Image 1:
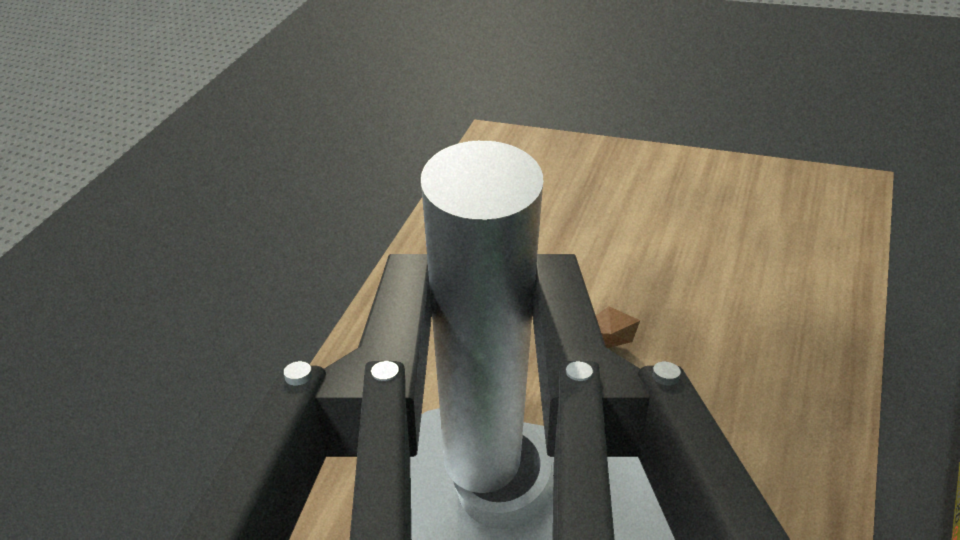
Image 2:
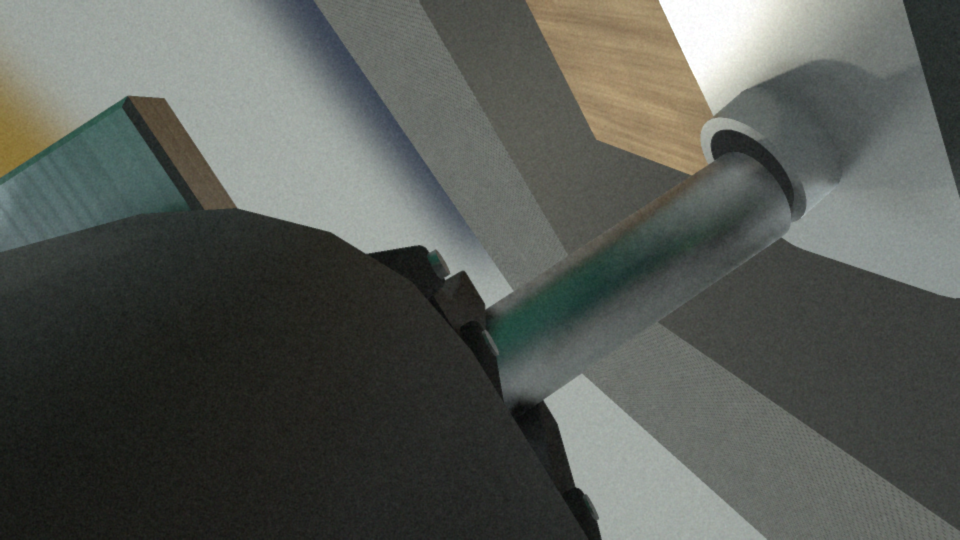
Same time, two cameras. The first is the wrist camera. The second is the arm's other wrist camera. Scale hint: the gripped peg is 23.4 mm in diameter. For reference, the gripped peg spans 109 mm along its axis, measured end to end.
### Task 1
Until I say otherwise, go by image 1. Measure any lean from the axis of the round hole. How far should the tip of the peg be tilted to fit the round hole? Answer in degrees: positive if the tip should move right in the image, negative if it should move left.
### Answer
+8°
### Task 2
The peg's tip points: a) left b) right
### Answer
a
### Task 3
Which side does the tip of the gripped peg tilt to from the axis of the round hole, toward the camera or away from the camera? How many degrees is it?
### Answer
Away, 2 deg
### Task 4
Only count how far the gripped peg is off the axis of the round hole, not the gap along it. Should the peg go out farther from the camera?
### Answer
No
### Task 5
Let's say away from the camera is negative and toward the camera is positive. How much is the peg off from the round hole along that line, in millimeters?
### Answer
-3 mm
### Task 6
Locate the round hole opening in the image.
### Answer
[500, 464]
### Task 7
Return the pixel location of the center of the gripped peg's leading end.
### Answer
[482, 456]
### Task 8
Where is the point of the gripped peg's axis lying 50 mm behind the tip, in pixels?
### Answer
[482, 359]
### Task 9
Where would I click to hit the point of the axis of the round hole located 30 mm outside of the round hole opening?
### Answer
[487, 411]
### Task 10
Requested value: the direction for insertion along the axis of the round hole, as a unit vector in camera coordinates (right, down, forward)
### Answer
[0.14, 0.68, 0.72]
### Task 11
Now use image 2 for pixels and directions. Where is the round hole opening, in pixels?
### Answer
[750, 171]
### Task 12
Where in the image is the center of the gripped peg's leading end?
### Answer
[752, 195]
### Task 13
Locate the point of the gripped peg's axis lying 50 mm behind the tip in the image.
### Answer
[579, 310]
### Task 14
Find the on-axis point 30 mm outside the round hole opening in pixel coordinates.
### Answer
[655, 255]
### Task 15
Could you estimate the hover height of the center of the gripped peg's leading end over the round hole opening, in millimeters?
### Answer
2 mm
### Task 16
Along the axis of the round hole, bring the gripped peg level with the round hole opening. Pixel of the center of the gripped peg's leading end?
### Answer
[757, 190]
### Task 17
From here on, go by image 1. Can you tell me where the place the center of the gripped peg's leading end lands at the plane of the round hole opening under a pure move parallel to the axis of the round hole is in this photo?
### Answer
[482, 459]
